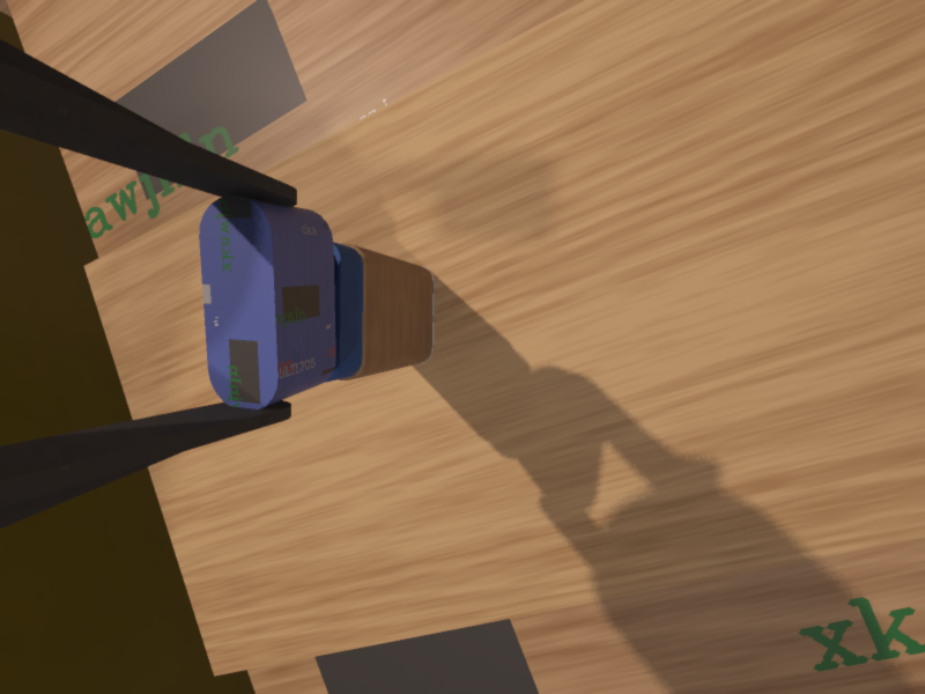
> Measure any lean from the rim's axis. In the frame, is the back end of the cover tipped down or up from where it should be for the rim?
down

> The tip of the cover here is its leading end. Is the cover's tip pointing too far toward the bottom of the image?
No

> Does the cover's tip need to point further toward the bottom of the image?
Yes

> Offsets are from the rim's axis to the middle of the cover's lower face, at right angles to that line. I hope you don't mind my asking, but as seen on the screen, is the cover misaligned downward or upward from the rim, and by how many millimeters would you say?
Upward, 3.8 mm

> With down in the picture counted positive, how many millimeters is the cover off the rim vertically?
-3.8 mm

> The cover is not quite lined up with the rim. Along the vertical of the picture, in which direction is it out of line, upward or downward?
Upward

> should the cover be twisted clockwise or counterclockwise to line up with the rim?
counterclockwise

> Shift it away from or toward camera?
Away

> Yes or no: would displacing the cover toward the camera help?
No
